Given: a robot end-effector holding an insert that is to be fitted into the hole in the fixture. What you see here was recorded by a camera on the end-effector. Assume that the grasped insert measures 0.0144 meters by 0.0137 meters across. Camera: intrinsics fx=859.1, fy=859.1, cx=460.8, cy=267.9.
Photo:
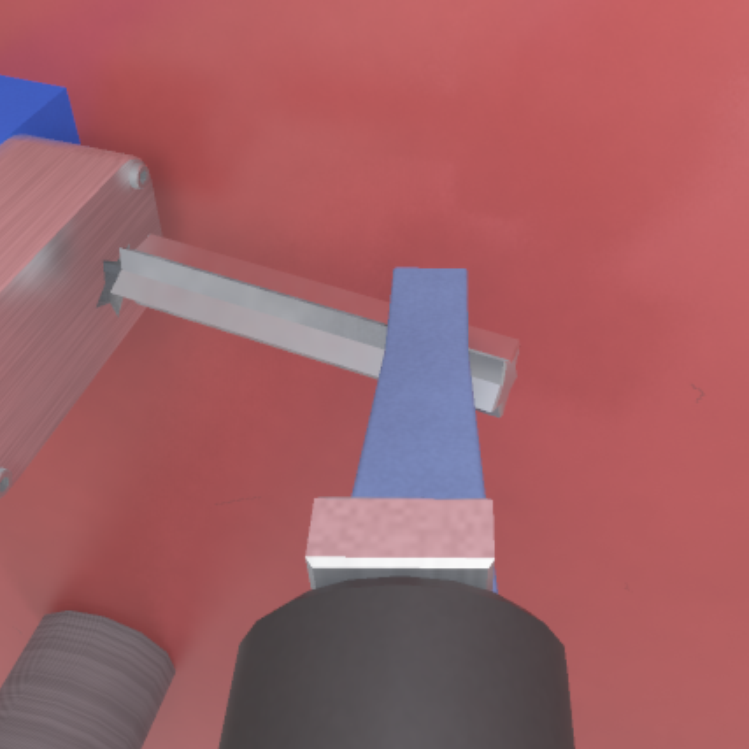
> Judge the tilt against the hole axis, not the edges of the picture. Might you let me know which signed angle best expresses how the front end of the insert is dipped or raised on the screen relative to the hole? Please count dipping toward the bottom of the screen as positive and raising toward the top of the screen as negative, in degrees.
-4°
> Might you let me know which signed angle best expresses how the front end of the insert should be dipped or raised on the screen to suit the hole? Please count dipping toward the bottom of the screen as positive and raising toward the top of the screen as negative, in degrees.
+4°
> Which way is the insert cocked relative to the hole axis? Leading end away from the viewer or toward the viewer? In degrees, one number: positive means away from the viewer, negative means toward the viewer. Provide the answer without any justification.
9
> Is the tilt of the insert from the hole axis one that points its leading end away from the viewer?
yes
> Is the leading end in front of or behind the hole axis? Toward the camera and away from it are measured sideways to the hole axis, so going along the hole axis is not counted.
in front
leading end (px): (133, 268)
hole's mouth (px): (117, 281)
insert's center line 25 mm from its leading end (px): (242, 301)
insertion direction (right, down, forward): [-0.97, -0.20, 0.12]
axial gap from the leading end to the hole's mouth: 8 mm
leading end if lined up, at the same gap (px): (154, 289)
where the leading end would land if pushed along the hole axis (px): (94, 260)
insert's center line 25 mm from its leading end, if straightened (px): (253, 294)
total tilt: 9°
